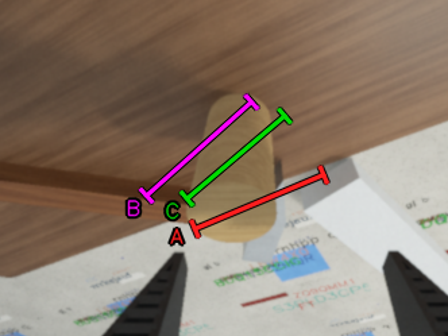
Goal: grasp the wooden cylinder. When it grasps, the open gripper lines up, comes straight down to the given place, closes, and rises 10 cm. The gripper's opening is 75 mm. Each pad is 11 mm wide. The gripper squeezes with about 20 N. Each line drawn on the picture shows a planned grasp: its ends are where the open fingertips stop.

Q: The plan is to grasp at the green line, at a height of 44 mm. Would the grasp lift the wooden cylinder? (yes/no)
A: yes
